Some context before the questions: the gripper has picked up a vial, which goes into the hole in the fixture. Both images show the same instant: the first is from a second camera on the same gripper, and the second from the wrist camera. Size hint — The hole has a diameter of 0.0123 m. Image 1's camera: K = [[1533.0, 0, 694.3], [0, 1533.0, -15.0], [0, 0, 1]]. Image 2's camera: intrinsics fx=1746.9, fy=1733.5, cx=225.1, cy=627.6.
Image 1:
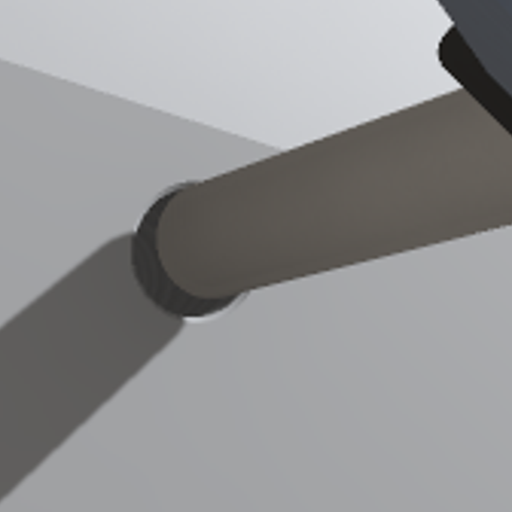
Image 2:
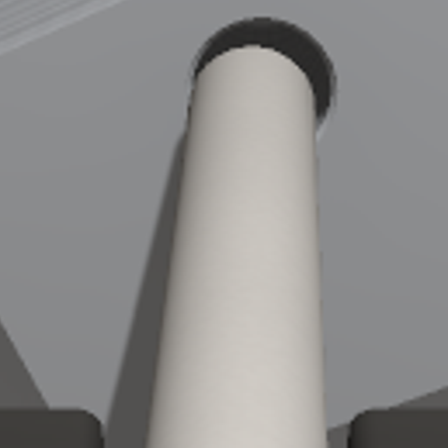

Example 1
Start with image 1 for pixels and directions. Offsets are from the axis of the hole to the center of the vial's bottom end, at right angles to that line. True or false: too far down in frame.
False
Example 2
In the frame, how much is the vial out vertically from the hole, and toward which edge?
0.7 mm, toward the top edge
